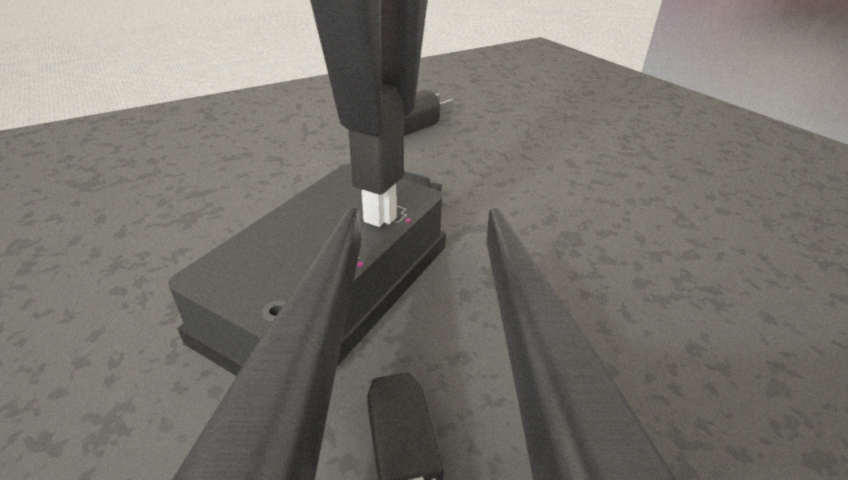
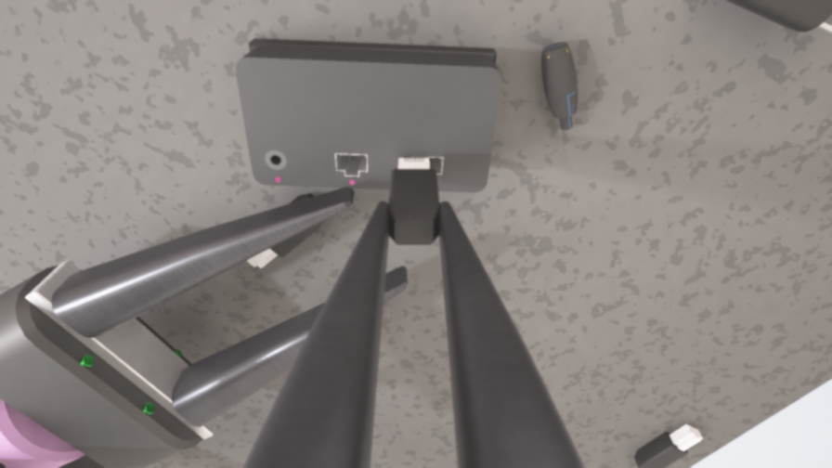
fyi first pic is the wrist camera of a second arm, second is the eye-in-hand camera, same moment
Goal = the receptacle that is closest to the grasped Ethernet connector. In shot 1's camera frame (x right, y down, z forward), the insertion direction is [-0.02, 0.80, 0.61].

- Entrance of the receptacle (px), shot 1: (389, 214)
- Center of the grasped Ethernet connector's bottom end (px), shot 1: (380, 216)
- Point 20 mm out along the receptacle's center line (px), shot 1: (387, 167)
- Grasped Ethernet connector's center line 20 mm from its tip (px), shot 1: (378, 168)
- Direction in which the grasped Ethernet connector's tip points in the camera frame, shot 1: [-0.02, 0.80, 0.60]
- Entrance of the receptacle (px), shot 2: (426, 165)
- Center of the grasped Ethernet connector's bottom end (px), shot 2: (414, 165)
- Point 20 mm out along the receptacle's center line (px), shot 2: (427, 189)
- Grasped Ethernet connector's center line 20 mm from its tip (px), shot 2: (414, 190)
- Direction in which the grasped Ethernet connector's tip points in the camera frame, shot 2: [0.00, -0.55, 0.83]
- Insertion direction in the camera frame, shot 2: [0.00, -0.55, 0.83]
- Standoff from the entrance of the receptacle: 1.5 mm
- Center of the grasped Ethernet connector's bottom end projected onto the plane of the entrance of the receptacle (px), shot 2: (414, 163)
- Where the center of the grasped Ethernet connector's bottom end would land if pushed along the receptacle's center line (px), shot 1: (380, 220)
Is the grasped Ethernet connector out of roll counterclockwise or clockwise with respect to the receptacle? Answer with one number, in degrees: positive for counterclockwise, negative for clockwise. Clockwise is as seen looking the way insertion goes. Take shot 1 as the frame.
2
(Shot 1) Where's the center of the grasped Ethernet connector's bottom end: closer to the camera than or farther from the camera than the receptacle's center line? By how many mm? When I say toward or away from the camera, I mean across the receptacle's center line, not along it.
3.9 mm closer
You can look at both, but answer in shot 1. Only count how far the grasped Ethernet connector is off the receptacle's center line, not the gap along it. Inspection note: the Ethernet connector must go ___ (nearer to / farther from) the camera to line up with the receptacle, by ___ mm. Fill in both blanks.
Farther from, 3.9 mm
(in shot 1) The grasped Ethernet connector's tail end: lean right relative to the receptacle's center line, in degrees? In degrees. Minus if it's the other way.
0
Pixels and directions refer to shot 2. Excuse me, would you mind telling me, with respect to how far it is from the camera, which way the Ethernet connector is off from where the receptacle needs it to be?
Too near the camera
